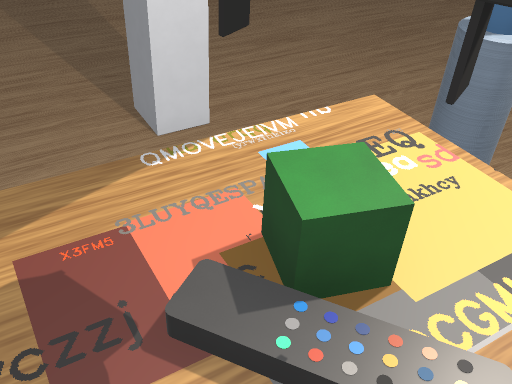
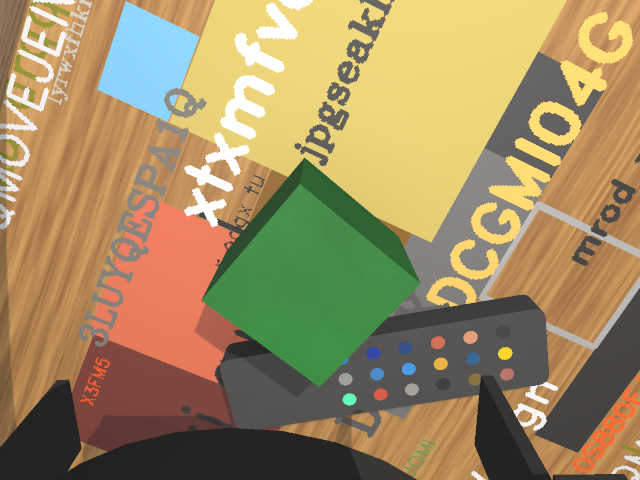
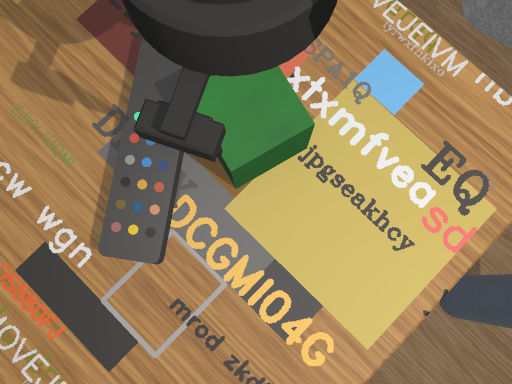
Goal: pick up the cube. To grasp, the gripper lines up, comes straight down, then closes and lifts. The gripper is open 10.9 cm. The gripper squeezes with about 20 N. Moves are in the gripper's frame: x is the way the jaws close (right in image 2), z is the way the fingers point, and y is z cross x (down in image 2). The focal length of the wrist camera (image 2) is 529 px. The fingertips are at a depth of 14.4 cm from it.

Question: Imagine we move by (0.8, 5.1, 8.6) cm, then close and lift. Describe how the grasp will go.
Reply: The fingers miss it, and close on air.

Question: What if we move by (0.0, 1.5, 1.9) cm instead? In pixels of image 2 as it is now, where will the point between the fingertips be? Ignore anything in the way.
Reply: (283, 416)

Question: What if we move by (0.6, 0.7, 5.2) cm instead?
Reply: (304, 341)

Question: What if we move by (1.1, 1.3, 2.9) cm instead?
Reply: (318, 391)

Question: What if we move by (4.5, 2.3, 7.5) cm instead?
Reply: (399, 348)

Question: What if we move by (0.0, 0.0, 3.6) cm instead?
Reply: (284, 346)
